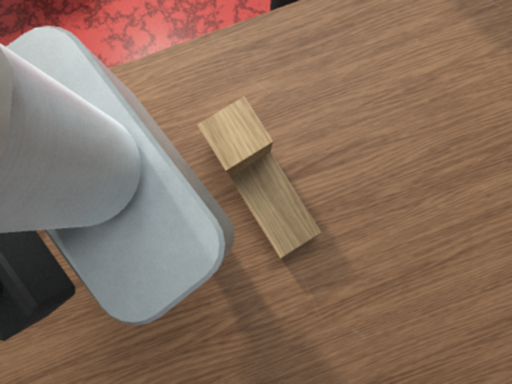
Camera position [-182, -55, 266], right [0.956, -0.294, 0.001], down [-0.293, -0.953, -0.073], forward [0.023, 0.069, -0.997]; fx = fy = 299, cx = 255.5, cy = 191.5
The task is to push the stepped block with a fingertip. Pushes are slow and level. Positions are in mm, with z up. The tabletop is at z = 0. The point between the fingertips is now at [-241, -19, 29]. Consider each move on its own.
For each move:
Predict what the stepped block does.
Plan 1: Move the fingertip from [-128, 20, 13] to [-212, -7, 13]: It slides, and turns counterclockwise by about 45° (seen from above).
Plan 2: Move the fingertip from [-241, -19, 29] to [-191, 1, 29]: It slides, and turns clockwise by about 15° (seen from above).
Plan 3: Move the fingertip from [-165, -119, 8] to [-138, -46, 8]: It slides, and turns counterclockwise by about 25° (seen from above).
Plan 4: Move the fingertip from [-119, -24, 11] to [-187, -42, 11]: It slides, and turns clockwise by about 45° (seen from above).
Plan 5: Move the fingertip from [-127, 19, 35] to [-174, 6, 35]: It slides, and turns counterclockwise by about 20° (seen from above).
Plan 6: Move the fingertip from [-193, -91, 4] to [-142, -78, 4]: It slides, and turns counterclockwise by about 30° (seen from above).
